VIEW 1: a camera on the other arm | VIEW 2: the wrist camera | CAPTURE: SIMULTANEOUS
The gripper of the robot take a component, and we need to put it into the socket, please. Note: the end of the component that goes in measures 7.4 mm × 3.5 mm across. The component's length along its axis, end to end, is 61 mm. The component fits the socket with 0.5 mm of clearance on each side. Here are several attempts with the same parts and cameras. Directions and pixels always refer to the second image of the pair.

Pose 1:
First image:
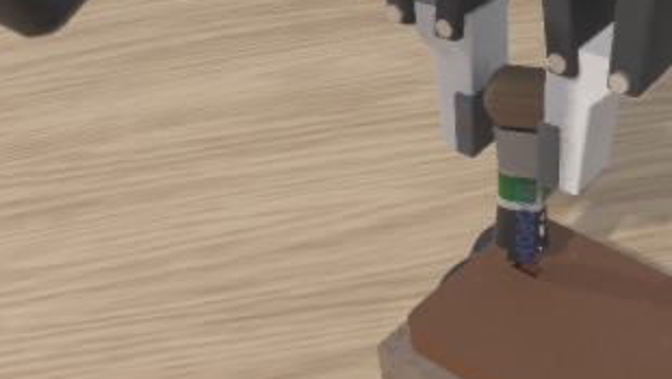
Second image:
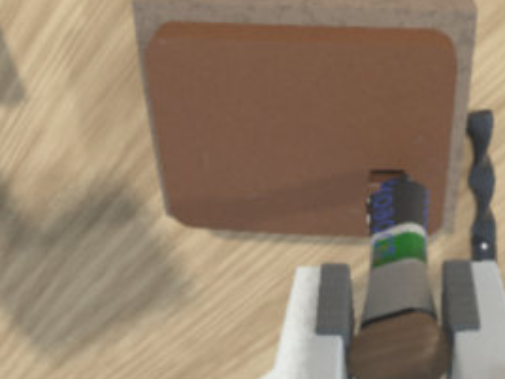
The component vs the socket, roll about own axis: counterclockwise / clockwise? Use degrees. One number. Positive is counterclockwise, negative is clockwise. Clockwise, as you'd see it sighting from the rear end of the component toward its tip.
27
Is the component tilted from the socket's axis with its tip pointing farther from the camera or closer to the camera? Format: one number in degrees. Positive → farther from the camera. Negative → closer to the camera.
0
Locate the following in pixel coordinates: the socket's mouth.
[386, 177]
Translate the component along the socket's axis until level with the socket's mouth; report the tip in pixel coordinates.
[397, 177]

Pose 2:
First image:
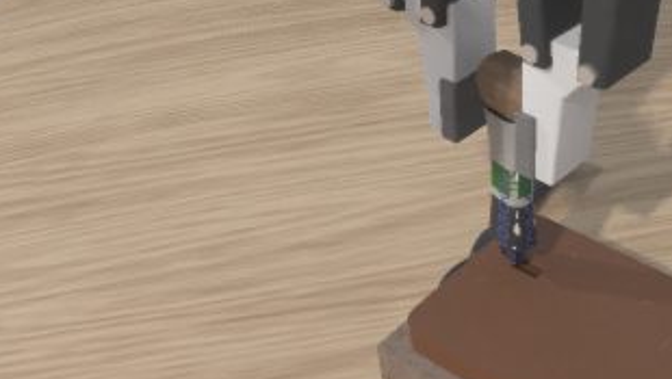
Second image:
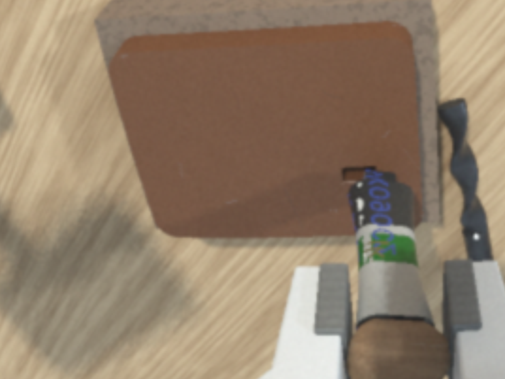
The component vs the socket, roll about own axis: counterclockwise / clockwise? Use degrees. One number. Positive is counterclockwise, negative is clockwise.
-16
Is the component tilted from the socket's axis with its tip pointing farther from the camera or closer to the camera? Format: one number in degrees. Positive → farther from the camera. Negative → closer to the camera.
-3
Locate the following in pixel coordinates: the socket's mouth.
[359, 174]
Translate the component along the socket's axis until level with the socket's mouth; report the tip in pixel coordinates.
[378, 171]
